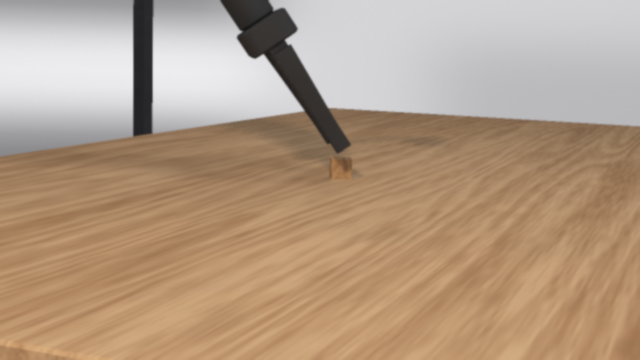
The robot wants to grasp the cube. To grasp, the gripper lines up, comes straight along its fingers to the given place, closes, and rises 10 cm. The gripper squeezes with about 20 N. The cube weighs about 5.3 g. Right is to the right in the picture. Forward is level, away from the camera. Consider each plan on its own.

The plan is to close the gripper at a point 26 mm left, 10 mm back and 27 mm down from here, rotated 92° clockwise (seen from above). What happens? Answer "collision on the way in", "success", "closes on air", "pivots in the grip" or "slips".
collision on the way in

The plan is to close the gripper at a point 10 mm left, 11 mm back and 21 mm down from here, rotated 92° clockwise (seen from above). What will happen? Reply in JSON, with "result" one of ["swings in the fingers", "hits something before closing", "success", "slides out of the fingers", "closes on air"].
{"result": "success"}

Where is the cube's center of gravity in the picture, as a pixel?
(340, 168)

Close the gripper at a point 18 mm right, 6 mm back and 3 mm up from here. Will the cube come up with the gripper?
No

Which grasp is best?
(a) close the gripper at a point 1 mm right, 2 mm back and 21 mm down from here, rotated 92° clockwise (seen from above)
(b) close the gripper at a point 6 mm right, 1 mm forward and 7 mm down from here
(a)

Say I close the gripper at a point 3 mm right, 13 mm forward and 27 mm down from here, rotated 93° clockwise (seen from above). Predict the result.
It's held firmly, and lifts cleanly.

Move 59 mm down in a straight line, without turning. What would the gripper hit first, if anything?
The table

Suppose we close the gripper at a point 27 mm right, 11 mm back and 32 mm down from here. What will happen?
A finger hits the table on the way in.

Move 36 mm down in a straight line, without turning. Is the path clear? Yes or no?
No

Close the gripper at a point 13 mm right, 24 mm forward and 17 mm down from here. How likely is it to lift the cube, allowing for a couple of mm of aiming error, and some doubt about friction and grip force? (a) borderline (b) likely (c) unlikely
a
